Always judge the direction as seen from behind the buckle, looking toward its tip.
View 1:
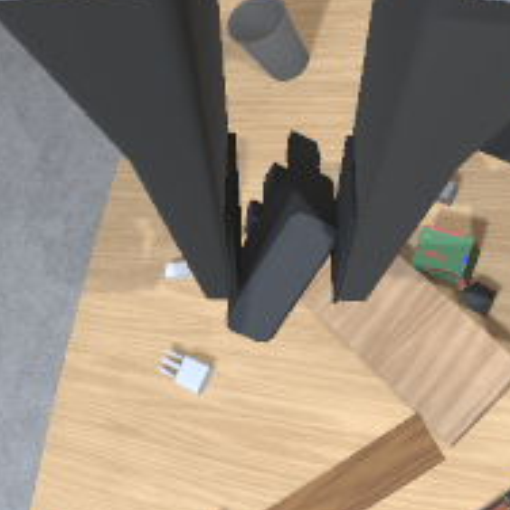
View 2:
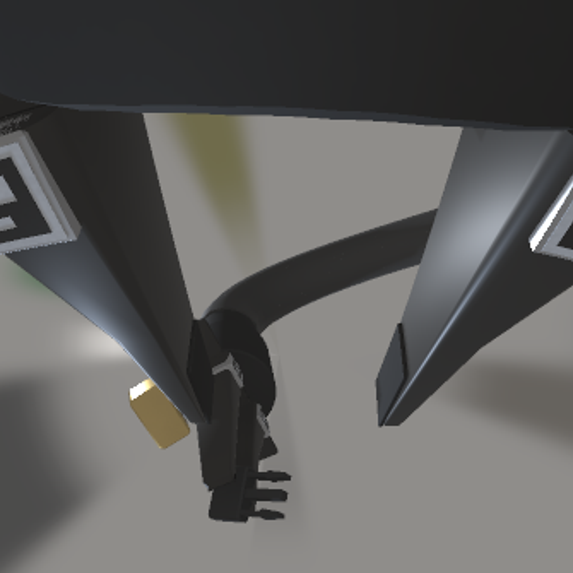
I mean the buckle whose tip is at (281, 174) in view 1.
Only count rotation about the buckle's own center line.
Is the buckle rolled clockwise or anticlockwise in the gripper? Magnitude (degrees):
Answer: clockwise, 27°
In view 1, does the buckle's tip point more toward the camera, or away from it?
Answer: away
